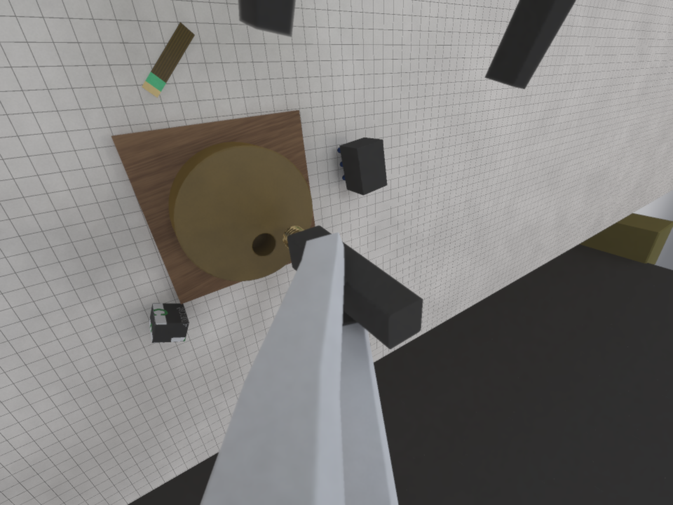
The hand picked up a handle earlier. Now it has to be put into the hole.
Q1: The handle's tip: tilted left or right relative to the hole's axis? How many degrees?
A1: Left, 0.4°
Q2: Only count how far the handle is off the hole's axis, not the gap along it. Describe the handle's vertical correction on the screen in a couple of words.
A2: Move it down
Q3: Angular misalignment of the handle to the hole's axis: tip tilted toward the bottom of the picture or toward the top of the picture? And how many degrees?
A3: Up, 1.2°
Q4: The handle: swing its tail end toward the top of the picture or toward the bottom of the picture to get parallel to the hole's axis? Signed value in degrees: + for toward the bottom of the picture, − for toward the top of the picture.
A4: -1.2
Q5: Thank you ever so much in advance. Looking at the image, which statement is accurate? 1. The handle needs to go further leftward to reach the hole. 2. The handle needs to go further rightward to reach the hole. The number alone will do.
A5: 1
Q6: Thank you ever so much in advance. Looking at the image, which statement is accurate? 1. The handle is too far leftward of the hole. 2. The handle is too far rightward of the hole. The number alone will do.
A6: 2
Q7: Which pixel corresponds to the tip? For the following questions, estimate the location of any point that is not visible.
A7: (293, 236)
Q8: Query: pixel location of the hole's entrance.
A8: (264, 245)
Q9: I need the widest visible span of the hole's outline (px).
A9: 24 px
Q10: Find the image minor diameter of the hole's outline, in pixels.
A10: 21 px
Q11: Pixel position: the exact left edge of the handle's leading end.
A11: (283, 238)
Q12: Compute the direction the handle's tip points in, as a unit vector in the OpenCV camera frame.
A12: [-0.54, -0.37, 0.76]
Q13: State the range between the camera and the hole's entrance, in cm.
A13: 22.3 cm
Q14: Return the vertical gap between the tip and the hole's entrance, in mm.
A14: 18.9 mm
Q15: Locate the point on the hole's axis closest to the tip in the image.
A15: (274, 254)
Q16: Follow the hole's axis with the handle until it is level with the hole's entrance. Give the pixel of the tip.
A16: (281, 228)
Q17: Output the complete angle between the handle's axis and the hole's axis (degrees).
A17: 1.2°
